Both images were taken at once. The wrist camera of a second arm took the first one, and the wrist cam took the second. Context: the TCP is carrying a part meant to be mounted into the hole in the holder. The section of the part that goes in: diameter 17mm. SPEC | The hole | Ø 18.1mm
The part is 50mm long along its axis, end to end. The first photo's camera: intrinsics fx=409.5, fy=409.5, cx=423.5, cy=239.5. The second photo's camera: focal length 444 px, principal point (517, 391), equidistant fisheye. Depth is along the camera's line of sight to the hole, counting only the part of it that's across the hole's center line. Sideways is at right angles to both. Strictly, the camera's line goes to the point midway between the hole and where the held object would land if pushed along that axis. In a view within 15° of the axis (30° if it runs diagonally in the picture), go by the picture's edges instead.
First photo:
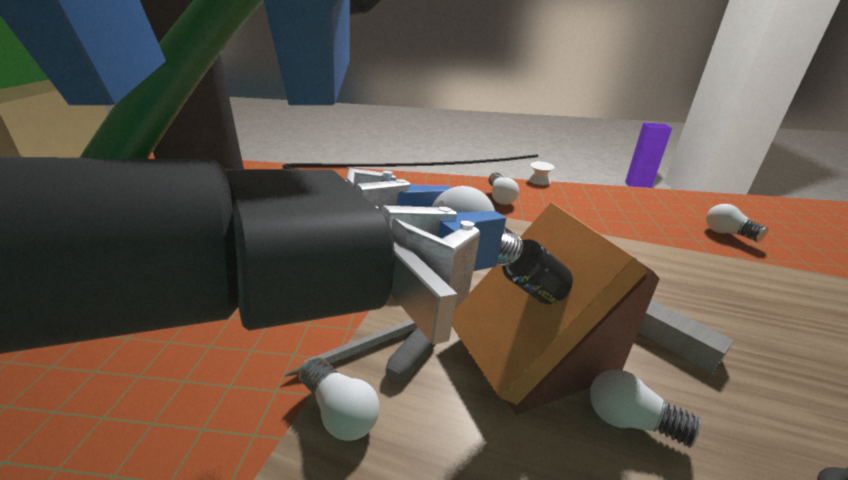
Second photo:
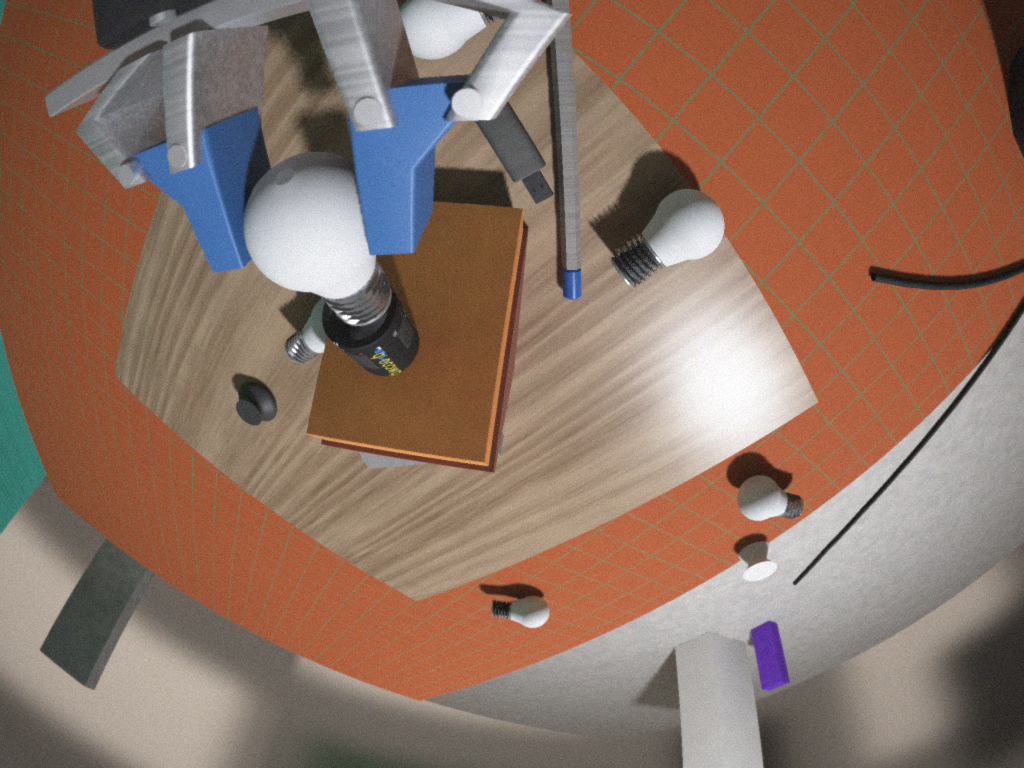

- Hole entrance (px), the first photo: (522, 260)
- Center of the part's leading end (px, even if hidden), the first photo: (508, 250)
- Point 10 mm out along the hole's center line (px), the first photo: (511, 251)
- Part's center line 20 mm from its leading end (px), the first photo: (483, 233)
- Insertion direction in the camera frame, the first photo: [0.67, 0.44, 0.60]
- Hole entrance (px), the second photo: (358, 310)
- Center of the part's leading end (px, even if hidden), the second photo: (363, 299)
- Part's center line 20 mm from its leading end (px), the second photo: (337, 260)
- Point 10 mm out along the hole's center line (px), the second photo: (346, 295)
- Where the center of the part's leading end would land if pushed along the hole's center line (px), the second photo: (371, 309)
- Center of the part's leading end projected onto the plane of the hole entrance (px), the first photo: (516, 256)

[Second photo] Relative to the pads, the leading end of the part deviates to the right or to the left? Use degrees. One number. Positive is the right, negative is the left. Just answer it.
0

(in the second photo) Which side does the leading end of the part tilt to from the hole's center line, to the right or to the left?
Left

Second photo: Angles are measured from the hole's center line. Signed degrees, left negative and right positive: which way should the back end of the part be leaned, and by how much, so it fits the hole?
-2°

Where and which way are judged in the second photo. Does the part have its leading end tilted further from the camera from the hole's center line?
No

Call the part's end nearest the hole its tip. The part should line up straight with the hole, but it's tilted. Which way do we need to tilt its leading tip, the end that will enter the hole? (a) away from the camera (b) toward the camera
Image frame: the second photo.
a

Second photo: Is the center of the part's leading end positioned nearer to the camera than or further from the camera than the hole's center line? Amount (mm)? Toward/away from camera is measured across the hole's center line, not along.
2.7 mm nearer

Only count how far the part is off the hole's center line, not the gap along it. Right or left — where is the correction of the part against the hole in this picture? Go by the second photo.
Left
